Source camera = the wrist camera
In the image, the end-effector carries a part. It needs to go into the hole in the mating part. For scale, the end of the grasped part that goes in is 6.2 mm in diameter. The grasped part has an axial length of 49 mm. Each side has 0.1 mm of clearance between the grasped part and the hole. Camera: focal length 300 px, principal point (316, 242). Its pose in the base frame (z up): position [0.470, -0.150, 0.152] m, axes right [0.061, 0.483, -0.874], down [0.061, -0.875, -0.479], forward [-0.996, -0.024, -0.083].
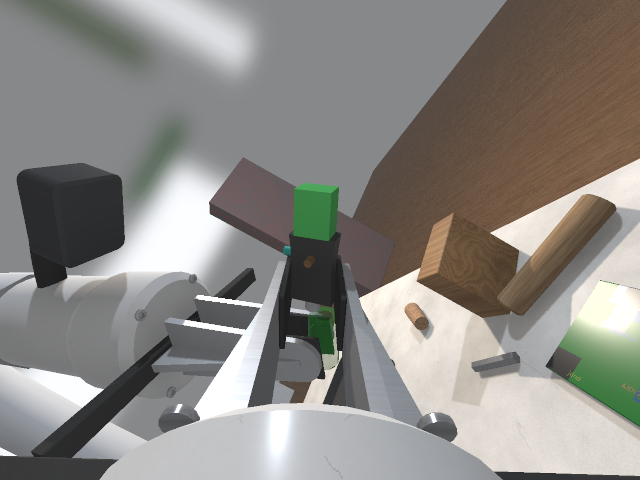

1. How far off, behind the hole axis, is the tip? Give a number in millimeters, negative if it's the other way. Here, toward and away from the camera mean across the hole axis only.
0.9
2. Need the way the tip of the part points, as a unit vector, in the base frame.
[-0.34, -0.83, -0.44]
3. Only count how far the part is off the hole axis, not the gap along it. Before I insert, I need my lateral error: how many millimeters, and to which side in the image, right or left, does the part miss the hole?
4.8 mm, left
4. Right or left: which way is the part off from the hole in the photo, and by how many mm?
Left, 4.8 mm
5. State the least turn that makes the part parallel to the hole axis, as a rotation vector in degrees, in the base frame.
[1, -1, 1]
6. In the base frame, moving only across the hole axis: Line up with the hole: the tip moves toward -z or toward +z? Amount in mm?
4.3 mm -z
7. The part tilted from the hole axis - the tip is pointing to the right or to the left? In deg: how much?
1 deg left
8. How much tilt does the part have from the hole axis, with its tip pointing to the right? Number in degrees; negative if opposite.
-1
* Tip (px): (312, 307)
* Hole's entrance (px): (324, 315)
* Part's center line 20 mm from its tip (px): (314, 263)
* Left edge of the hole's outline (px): (316, 315)
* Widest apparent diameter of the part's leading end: 15 px
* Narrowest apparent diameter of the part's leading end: 9 px
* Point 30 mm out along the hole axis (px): (326, 247)
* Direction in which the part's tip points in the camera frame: [-0.03, 0.92, 0.40]
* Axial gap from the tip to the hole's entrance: 2.9 mm
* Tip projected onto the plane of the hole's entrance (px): (312, 313)
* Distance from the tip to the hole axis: 4.9 mm
